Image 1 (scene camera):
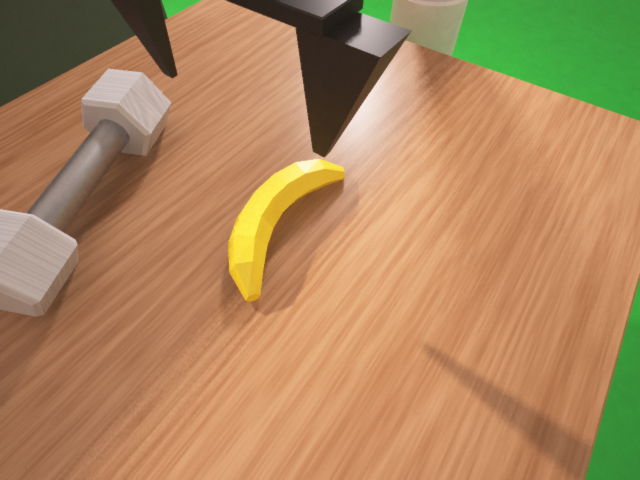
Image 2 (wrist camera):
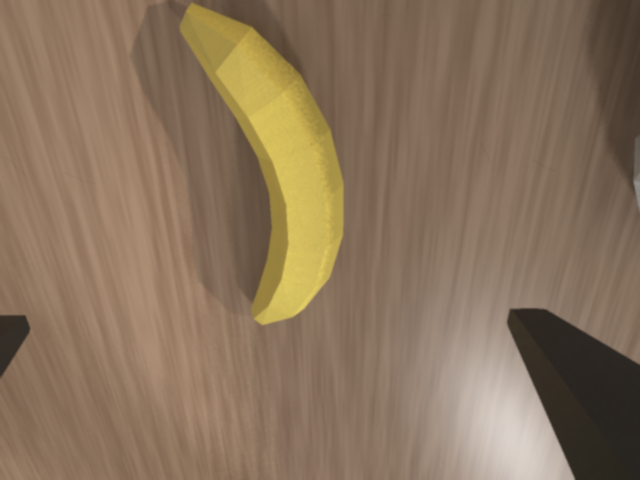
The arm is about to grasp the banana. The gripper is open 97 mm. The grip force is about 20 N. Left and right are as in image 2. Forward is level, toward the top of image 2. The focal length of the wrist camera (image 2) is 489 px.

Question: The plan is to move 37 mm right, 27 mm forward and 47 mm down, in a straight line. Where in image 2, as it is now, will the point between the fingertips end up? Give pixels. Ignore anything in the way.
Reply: (420, 119)

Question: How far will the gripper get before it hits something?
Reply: All the way
